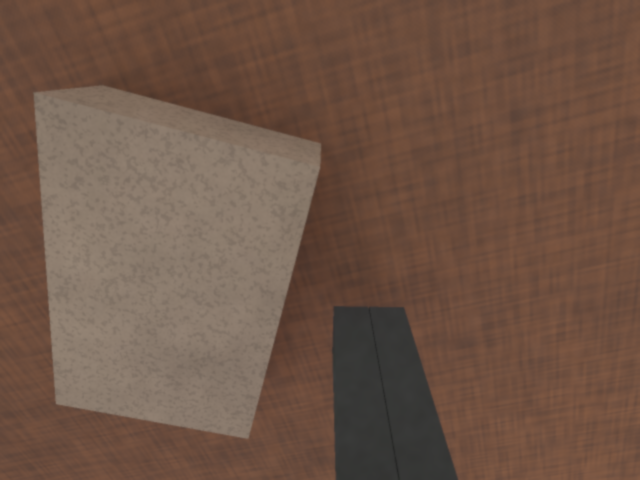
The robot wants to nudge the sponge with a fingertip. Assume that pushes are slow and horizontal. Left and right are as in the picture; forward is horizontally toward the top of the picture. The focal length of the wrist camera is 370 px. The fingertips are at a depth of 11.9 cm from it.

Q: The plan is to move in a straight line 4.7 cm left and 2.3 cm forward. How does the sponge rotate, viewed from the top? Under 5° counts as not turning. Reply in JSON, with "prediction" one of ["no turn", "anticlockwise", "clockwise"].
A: {"prediction": "anticlockwise"}
